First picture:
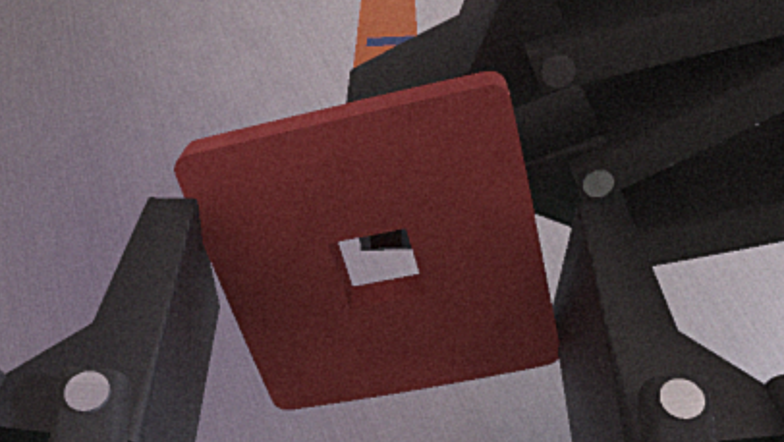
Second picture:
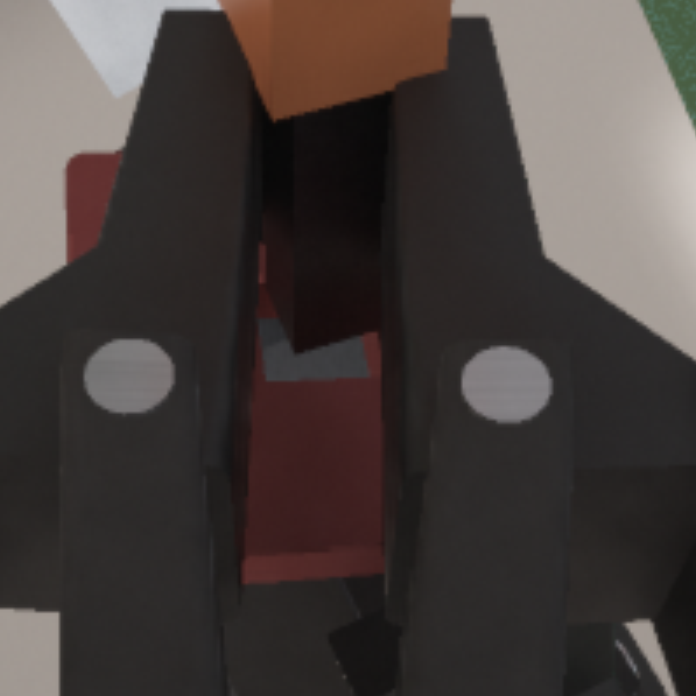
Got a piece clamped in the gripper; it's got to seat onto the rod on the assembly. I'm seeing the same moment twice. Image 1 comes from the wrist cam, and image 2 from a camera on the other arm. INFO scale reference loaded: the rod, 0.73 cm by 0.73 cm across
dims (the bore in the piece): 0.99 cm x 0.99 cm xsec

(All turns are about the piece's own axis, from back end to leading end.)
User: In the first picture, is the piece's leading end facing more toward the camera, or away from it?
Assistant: away
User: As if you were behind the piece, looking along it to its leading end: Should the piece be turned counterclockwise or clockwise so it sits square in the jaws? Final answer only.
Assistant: clockwise
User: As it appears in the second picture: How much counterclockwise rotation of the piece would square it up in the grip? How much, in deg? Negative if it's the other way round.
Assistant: 15
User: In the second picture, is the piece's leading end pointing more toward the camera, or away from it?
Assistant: toward
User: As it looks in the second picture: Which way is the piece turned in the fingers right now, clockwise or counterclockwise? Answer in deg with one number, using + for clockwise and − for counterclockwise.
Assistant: 15
